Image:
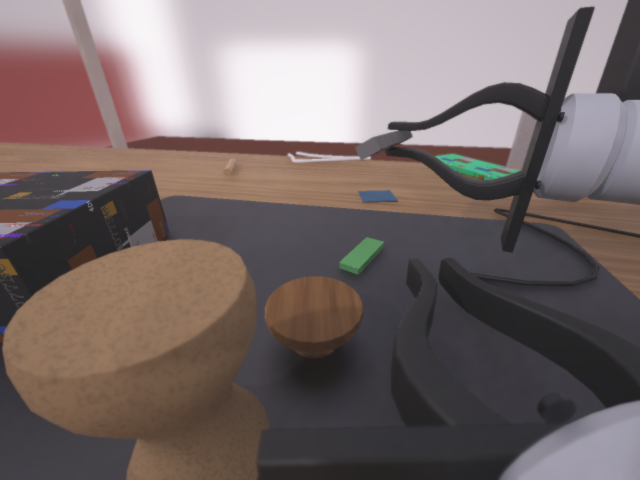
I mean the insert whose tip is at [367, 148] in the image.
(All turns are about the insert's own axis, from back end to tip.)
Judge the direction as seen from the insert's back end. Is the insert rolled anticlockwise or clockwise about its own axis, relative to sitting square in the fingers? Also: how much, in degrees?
Clockwise, 31°
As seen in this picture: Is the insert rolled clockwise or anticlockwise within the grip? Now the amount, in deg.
Anticlockwise, 31°
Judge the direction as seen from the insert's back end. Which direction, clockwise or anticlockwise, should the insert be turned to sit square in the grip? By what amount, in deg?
Anticlockwise, 31°
